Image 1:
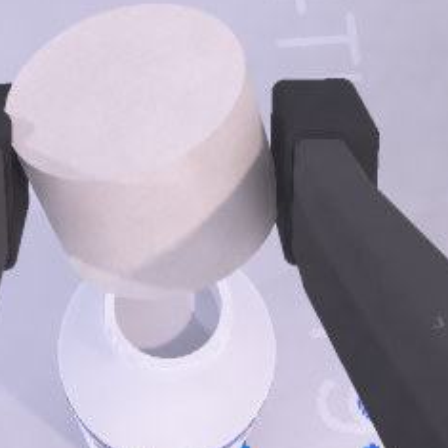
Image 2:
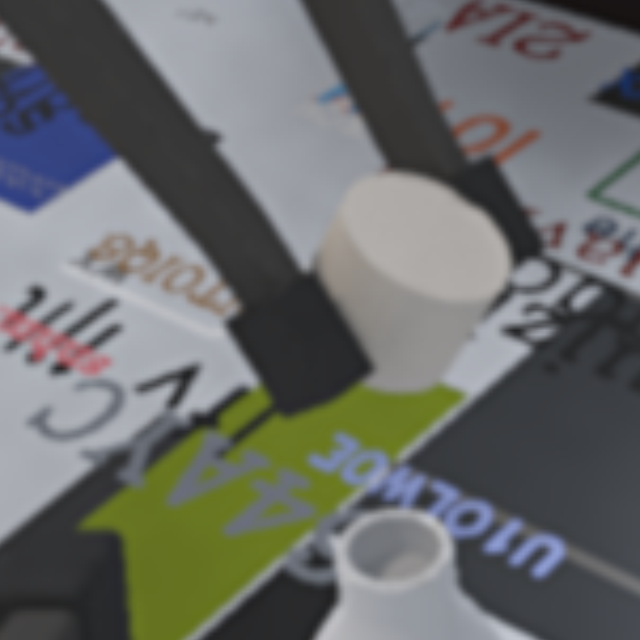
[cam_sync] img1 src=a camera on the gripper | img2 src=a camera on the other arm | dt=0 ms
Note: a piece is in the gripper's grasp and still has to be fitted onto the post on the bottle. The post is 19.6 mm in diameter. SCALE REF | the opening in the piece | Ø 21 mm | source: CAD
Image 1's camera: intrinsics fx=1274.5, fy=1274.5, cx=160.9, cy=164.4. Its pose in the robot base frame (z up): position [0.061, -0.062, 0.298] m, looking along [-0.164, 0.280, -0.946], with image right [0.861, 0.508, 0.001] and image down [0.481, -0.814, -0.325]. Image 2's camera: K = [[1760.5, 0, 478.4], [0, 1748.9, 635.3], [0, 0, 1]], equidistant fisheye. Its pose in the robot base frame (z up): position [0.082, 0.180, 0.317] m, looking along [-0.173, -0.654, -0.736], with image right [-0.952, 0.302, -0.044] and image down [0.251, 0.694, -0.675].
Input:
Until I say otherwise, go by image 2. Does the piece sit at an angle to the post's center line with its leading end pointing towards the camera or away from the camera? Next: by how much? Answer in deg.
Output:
away, 8 degrees
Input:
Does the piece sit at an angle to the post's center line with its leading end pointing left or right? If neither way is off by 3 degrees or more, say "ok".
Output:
left
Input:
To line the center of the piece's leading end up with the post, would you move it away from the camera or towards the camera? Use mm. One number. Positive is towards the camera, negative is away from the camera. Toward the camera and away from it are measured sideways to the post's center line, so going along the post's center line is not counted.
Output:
-0.5
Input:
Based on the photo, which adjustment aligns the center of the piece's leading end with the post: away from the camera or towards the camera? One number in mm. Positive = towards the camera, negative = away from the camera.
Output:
-0.5
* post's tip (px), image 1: x=167, y=305
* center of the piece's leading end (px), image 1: x=170, y=209
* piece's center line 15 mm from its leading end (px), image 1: x=135, y=119
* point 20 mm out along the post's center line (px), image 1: x=168, y=272
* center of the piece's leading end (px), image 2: x=373, y=328
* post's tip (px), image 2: x=393, y=547
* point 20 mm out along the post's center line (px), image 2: x=384, y=458
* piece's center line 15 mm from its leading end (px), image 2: x=414, y=258
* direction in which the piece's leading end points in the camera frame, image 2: [-0.43, 0.55, 0.72]
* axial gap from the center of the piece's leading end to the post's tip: 46.5 mm
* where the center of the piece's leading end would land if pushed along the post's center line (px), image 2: x=396, y=549
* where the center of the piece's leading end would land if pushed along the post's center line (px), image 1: x=167, y=300
